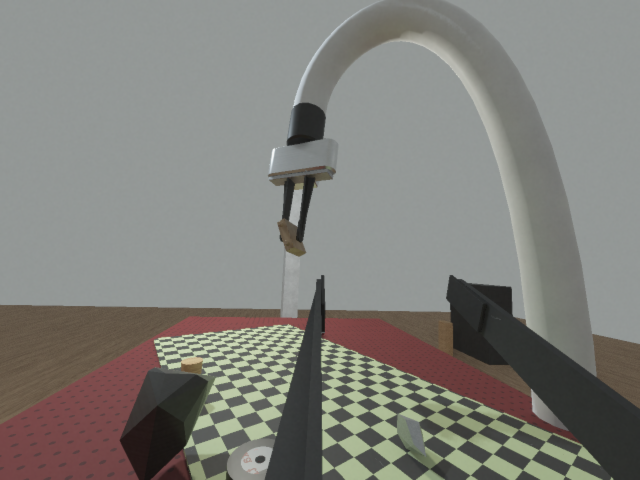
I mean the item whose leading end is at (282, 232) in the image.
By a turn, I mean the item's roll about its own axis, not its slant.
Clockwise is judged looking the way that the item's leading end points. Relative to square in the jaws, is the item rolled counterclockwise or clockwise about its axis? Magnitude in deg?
28° clockwise
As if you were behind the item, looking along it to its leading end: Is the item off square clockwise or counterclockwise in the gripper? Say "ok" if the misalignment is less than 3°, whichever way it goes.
Clockwise
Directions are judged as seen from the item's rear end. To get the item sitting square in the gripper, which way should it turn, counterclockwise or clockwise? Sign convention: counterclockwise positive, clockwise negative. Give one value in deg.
28
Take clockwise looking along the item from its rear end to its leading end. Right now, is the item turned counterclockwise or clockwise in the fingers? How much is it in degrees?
28° clockwise
